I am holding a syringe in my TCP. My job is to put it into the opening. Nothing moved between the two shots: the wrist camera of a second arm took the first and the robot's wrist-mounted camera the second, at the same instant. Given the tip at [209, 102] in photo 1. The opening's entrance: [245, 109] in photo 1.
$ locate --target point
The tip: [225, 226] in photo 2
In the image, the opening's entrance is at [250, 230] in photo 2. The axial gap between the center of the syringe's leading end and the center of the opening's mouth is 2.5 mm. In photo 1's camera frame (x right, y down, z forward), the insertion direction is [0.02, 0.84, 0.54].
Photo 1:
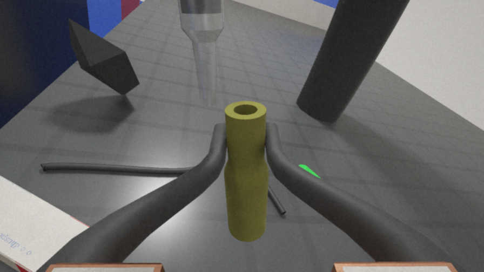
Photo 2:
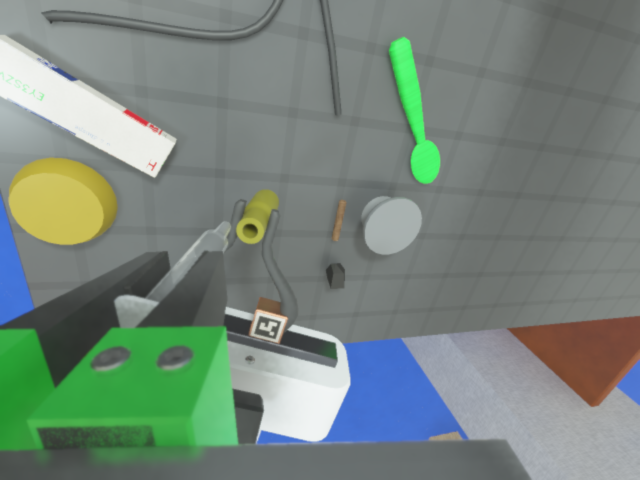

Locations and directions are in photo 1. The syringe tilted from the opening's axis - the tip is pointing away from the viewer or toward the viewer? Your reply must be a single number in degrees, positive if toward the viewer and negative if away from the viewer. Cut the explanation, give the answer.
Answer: 1
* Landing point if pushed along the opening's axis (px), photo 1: [209, 110]
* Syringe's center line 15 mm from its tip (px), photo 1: [204, 48]
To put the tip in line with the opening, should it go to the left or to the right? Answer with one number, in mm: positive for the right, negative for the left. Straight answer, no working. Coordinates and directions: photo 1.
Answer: 10.6
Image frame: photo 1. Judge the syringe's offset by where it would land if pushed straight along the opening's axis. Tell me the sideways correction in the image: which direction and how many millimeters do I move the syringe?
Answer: Right, 10.6 mm
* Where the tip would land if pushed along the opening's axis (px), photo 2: [227, 224]
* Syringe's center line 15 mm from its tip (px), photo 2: [217, 237]
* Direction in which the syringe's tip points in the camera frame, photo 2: [-0.02, -0.34, 0.94]
